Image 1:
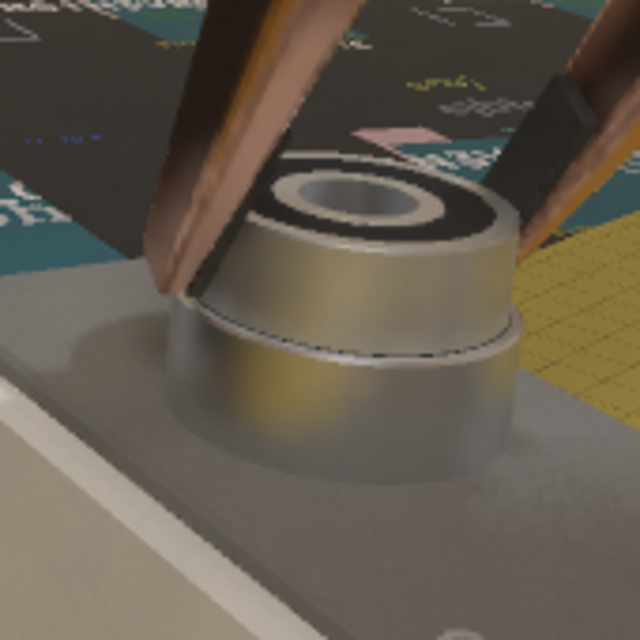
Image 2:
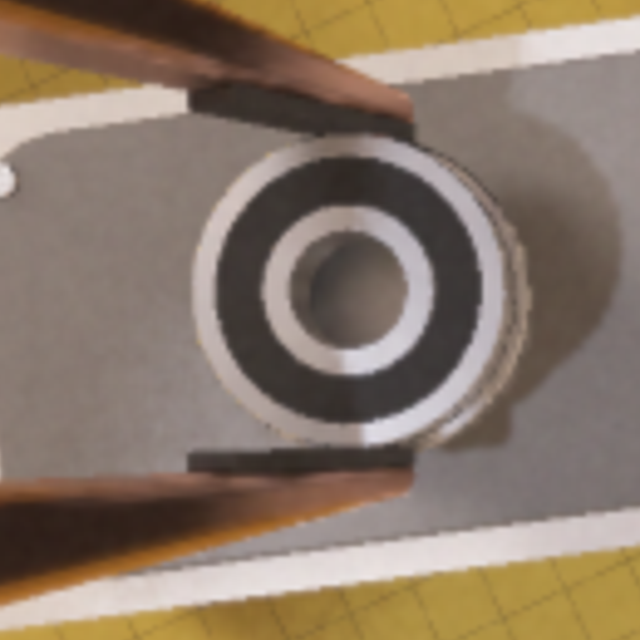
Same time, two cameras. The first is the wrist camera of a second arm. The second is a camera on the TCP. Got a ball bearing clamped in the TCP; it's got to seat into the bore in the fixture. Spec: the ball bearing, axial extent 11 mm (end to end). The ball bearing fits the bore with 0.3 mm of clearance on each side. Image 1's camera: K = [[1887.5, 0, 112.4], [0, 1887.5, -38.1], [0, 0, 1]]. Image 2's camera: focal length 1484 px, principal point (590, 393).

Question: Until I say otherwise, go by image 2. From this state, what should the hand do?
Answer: It's lined up and straight, so push it straight in.
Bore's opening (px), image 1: (347, 294)
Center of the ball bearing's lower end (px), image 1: (347, 293)
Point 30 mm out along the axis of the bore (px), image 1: (377, 24)
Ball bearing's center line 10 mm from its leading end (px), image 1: (357, 204)
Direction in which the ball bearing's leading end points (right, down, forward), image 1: [-0.08, 0.98, 0.18]
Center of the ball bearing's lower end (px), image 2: (365, 297)
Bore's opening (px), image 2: (365, 297)
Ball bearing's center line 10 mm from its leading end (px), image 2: (349, 290)
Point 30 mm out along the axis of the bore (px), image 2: (311, 274)
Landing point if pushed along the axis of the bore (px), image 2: (365, 297)
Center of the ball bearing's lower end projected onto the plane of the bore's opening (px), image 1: (347, 294)
